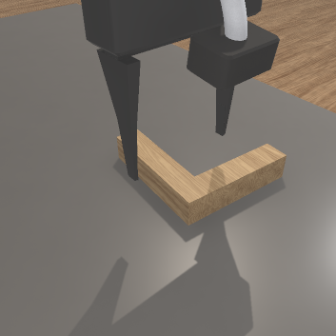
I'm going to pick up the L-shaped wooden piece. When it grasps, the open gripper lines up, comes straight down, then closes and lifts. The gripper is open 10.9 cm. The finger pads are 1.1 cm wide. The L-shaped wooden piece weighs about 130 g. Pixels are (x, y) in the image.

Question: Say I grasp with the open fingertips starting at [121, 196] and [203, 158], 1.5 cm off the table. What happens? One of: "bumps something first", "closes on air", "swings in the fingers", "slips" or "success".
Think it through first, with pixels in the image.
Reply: Way in: clear.
The fingers overlap it by 1.5 cm from their tips.
Width at the pads: 2.8 cm
Once gripped, the pads press on it head-on.
Weight: about 130 g
Center of mass: [194, 174], 3.3 cm horizontally from the middle of where it's gripped
The pads can hold that.
Answer: success
